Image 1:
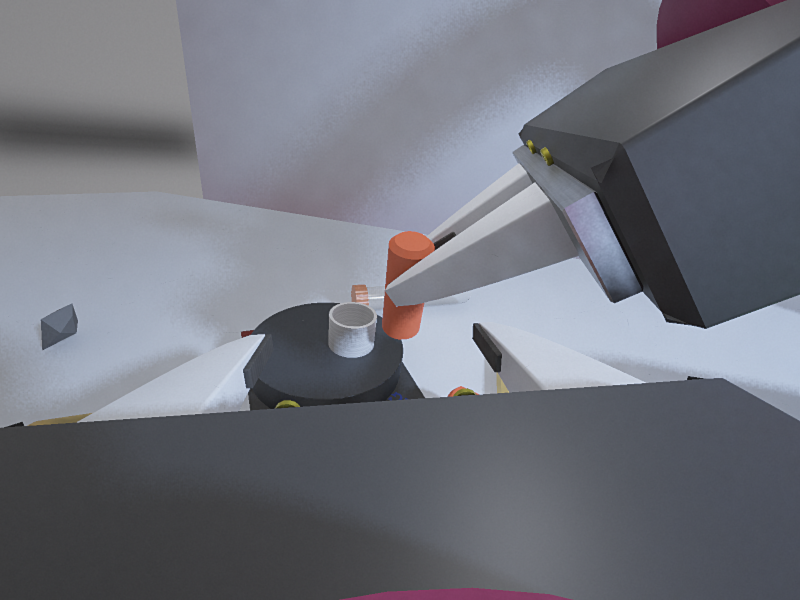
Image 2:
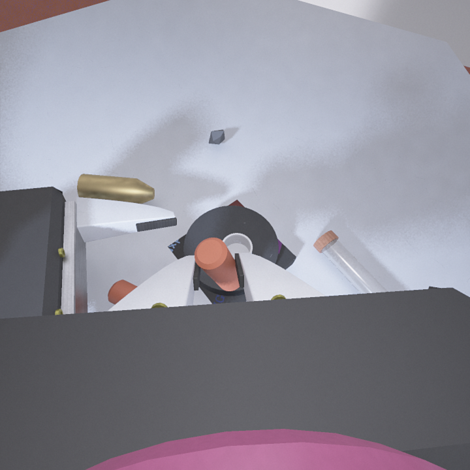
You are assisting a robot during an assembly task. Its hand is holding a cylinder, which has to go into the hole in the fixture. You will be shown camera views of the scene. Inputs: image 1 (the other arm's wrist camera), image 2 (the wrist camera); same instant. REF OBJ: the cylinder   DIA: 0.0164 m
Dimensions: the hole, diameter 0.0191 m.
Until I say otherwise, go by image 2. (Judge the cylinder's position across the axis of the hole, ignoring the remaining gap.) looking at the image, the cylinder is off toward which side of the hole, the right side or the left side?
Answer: the left side

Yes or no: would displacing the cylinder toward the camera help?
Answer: No

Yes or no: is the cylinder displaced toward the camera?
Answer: Yes

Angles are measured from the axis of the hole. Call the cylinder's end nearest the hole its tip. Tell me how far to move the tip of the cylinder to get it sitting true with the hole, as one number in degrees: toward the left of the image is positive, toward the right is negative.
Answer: 12.0°
